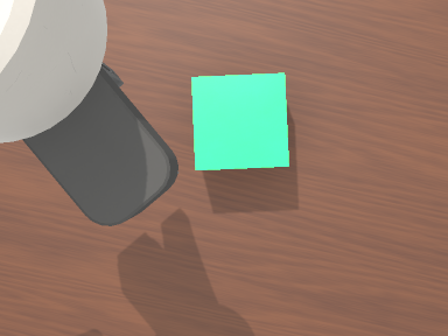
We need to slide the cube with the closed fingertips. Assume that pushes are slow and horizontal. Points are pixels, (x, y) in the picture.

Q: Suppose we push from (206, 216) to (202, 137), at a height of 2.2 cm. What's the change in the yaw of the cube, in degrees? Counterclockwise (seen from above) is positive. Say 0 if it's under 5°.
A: -32

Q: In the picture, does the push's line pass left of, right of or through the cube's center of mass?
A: Left of it

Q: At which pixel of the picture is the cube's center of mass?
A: (240, 124)
